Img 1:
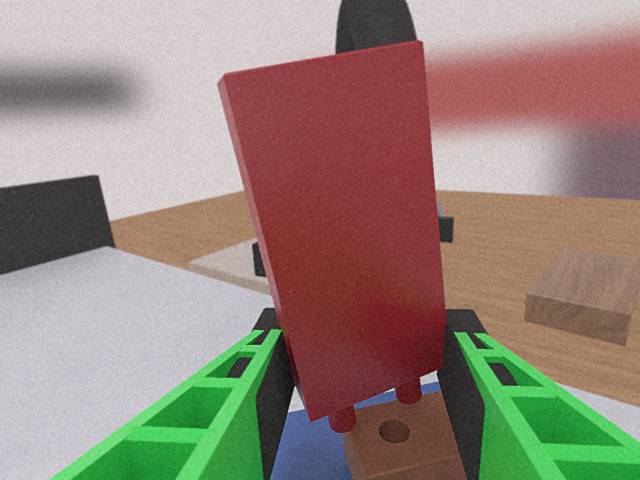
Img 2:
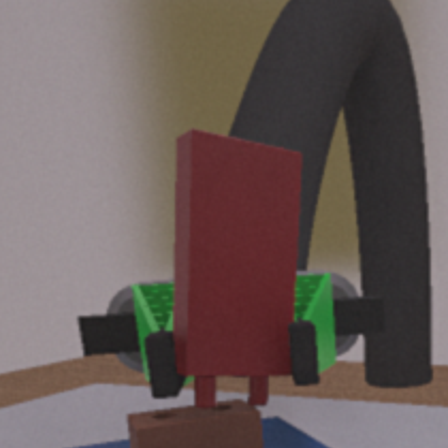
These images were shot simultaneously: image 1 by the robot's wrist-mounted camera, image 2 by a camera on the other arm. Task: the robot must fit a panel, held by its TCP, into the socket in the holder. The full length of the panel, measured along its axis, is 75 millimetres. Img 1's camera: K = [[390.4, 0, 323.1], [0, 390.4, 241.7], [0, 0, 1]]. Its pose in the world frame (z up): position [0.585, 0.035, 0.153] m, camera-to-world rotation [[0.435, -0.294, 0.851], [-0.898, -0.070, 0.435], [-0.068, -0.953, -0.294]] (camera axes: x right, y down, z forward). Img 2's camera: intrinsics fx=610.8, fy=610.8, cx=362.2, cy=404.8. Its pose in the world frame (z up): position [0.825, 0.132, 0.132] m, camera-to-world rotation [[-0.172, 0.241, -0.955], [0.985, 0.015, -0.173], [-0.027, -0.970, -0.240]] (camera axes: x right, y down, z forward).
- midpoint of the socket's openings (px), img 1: (429, 423)
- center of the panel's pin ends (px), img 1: (376, 409)
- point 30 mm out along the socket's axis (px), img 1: (431, 301)
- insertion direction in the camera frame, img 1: [0.07, 0.95, 0.29]
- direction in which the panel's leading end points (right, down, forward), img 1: [0.18, 0.92, 0.35]
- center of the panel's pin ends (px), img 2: (232, 405)
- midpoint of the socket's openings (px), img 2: (193, 411)
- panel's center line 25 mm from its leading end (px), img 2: (234, 322)
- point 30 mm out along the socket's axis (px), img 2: (183, 312)
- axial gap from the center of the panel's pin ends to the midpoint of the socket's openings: 1.5 mm
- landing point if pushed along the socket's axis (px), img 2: (232, 410)
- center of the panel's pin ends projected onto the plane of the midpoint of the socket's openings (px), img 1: (377, 415)
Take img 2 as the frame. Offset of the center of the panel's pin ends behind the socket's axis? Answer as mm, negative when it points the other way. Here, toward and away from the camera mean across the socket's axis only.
-3.1
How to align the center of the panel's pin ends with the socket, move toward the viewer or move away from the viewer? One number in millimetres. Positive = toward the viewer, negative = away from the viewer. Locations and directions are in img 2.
-3.1
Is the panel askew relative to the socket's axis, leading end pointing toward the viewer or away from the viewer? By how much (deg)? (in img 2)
toward, 4 degrees
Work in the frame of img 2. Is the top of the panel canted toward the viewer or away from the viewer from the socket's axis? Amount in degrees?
away, 4 degrees
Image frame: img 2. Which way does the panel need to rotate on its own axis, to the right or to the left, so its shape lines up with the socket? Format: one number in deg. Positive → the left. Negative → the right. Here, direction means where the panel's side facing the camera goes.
6
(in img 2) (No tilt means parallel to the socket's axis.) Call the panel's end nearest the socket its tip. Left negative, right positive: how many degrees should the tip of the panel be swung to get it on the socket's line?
6°
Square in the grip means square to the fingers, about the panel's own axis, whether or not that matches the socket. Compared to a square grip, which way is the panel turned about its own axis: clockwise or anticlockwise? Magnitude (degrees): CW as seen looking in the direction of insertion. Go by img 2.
anticlockwise, 24 degrees
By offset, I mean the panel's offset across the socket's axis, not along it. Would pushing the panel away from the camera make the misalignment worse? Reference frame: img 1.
Yes
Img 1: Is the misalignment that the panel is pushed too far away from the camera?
Yes
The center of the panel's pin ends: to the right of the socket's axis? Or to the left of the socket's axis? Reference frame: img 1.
left
